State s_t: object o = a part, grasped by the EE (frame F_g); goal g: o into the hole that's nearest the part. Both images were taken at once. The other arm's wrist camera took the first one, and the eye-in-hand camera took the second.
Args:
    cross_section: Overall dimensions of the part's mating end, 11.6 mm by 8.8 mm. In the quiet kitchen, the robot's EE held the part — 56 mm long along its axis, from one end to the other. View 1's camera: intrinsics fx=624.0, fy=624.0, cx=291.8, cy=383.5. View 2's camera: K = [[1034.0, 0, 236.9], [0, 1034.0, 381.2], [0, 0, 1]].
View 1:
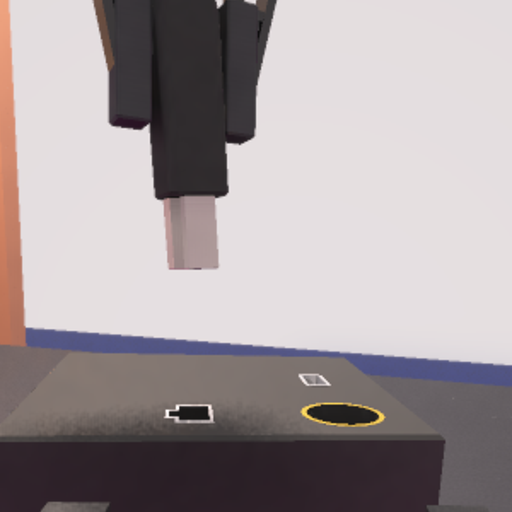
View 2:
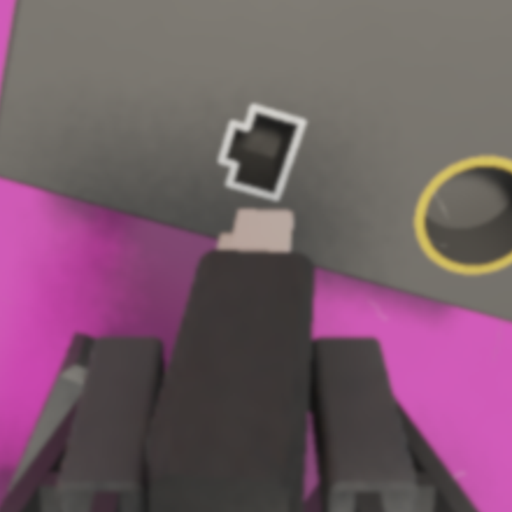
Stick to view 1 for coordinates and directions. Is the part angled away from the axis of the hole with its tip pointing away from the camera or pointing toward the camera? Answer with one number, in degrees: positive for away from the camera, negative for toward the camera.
-2

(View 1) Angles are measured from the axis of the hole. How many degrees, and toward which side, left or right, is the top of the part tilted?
5 degrees, left

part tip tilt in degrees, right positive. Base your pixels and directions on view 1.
5

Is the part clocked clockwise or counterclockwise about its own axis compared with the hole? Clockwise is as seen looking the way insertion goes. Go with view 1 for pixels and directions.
Counterclockwise
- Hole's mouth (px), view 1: (193, 413)
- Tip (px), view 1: (195, 268)
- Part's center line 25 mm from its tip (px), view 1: (188, 148)
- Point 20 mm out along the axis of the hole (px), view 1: (195, 327)
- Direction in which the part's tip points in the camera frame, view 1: [0.03, 0.98, 0.21]
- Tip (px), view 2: (264, 252)
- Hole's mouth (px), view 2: (265, 153)
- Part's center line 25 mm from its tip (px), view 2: (249, 349)
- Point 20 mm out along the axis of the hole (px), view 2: (265, 209)
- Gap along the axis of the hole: 33.0 mm
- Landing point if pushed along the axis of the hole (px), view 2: (265, 153)
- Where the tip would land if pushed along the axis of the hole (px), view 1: (193, 413)
